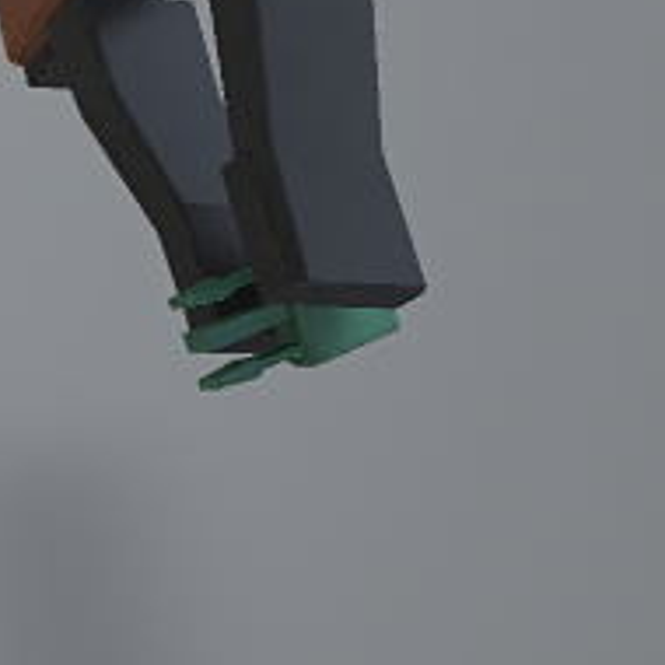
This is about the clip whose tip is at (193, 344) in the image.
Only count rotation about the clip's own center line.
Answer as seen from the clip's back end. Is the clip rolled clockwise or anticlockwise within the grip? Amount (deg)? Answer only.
20° anticlockwise

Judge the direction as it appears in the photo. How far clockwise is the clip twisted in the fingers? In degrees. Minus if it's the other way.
20

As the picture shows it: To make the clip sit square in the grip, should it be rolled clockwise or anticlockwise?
Anticlockwise

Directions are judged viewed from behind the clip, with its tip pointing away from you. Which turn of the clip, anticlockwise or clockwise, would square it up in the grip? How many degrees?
20° clockwise
